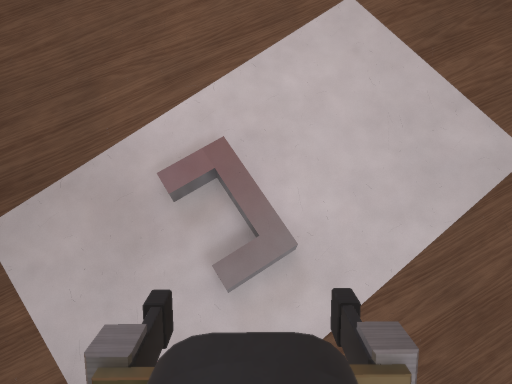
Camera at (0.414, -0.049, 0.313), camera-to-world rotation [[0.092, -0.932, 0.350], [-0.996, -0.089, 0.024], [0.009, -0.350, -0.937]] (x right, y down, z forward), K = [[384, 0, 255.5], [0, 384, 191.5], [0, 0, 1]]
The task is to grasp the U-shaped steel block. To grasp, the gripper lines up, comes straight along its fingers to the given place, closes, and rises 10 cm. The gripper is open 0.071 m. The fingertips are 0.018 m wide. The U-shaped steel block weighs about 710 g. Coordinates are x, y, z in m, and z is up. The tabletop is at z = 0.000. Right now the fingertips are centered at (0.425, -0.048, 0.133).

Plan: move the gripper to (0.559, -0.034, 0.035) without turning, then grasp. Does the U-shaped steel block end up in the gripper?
No

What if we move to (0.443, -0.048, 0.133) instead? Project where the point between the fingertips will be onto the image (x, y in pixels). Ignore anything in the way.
(255, 269)
